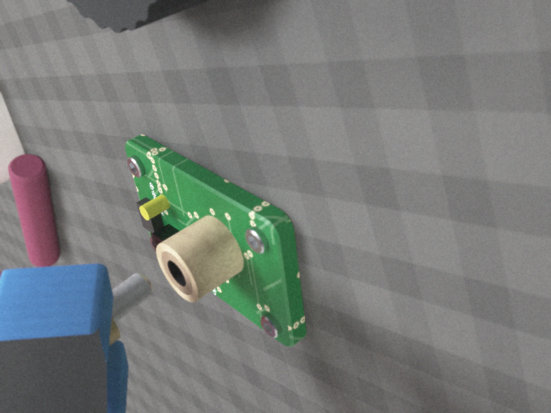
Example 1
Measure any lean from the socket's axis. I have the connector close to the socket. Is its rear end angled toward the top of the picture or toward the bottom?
Bottom
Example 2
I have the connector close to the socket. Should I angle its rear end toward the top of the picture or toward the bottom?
Top
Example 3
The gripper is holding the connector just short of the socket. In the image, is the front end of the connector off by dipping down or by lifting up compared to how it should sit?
up
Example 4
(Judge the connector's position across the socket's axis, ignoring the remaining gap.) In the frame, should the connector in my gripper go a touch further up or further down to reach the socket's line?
down
